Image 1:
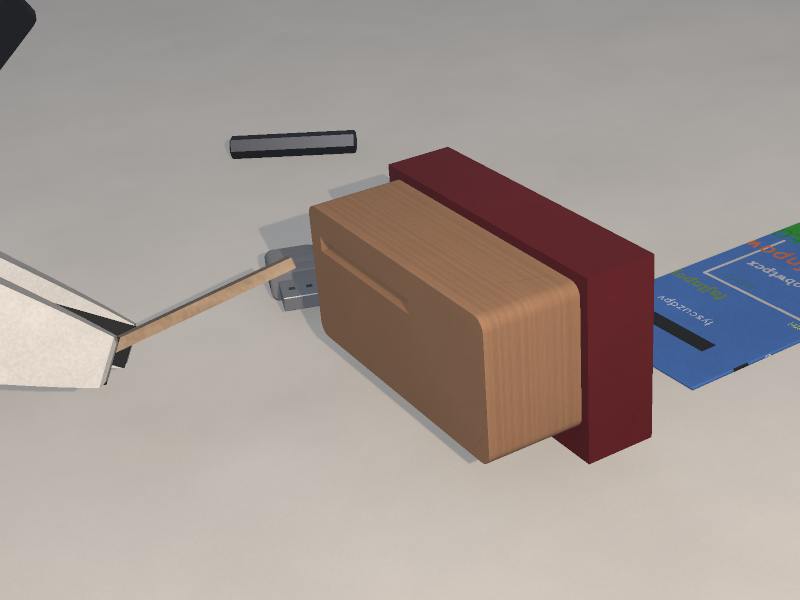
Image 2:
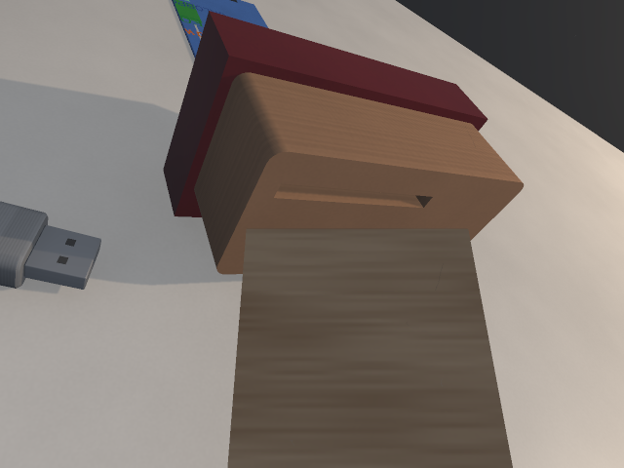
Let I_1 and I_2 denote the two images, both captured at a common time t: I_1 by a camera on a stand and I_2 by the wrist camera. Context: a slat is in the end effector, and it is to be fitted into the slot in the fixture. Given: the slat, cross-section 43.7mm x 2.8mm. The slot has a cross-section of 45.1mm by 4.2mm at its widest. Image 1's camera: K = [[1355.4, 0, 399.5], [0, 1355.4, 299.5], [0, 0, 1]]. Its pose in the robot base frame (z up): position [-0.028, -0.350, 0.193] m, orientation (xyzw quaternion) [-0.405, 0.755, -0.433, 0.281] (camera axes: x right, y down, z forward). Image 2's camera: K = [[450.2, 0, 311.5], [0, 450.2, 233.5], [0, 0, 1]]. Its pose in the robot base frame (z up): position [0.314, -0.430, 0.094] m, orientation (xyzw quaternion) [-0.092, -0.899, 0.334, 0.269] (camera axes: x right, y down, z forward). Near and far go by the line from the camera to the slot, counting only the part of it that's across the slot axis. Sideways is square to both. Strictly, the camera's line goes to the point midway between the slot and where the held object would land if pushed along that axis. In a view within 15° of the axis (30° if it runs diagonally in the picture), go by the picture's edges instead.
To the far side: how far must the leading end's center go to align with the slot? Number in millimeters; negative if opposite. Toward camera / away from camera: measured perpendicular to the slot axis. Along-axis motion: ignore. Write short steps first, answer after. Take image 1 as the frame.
Image 1: leading end at (291, 261), slot at (362, 273)
Image 2: leading end at (356, 231), slot at (361, 197)
Let g be the gap along the axis, d the offset away from image 1's camera, and s the offset downward in image 1
s ≈ -8.6 mm
In image 1 it looks 16.1 mm out along the axis: 0.91 g + 0.41 d + 0.01 s = 16.1
In image 2 it looks -4.2 mm across the axis (right is positive): -0.93 d - 0.37 s = -4.2
Solving: g = 14.2 mm, d = 7.9 mm
Final answer: -7.9
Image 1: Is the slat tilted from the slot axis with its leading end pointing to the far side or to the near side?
Near side
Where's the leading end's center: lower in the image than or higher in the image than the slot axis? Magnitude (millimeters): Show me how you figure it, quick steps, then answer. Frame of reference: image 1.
Leading end at (291, 261), slot at (362, 273)
Gap along the axis ≈ 14.2 mm
Pushed straight in, it lands at (340, 245)
Its miss has a component of 33.5 px toward the top of the picture
Scale that way ≈ 3.88 px/mm
Offset = 33.5 / 3.88 = 8.6 mm
Final answer: Higher, 8.6 mm
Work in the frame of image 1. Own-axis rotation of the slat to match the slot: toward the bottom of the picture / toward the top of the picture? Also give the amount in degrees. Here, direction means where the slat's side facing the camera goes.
Down, 28°
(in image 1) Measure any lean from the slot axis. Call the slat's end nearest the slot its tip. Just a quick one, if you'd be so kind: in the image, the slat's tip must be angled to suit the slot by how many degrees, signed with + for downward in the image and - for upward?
+7°
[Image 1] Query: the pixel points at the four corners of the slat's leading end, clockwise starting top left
(287, 255), (291, 257), (296, 267), (291, 265)
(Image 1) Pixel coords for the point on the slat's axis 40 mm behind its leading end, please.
(148, 328)
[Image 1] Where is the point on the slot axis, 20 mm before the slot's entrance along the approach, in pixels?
(292, 297)
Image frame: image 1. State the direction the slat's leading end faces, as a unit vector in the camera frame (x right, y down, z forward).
[0.90, -0.43, 0.08]
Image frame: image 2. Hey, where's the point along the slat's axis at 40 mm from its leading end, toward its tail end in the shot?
(368, 454)
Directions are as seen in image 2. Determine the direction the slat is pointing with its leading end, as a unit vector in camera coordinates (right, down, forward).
[0.00, -0.88, 0.47]
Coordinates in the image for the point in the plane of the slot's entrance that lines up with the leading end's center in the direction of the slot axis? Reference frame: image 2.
(330, 182)
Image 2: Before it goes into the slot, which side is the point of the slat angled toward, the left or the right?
It's angled toward the right.
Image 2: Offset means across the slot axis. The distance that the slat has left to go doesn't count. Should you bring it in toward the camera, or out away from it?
Out away from it
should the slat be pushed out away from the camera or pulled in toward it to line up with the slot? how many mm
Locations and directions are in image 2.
pushed out away from the camera, 10.8 mm
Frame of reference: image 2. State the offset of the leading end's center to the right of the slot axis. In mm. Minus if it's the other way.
-4.5
